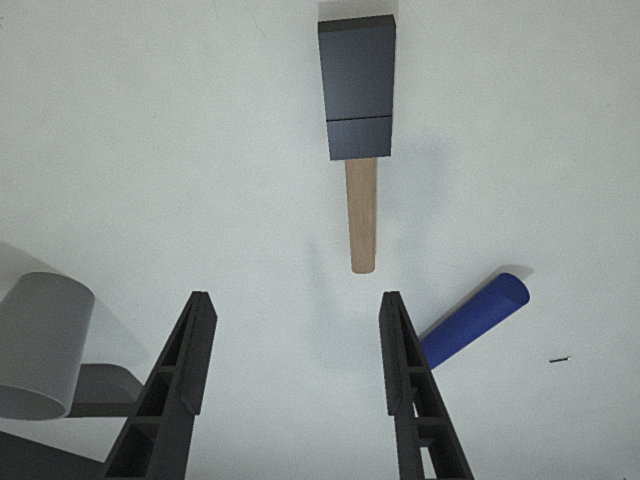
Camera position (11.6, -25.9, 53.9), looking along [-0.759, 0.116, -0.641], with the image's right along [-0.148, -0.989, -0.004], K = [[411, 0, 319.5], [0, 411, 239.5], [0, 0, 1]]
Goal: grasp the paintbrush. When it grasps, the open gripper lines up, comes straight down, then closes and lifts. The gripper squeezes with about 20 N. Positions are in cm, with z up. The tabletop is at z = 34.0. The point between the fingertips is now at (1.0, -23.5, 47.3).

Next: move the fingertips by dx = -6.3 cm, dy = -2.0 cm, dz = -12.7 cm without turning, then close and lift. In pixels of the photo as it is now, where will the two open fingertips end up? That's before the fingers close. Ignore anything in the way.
(314, 175) and (397, 175)

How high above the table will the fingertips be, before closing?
0.6 cm

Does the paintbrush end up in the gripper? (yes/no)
yes

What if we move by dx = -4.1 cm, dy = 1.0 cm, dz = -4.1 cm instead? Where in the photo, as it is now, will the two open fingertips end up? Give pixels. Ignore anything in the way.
(239, 272) and (353, 273)

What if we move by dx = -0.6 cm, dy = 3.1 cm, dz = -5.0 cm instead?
(165, 211) and (292, 211)

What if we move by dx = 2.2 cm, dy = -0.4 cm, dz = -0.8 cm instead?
(205, 237) and (390, 237)

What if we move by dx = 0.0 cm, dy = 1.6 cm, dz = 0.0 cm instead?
(164, 307) and (329, 308)

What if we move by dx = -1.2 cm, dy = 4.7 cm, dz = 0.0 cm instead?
(93, 332) and (242, 332)

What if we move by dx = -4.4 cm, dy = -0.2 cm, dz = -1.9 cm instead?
(261, 318) and (384, 319)

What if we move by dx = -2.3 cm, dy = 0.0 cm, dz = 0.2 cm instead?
(235, 341) and (383, 342)
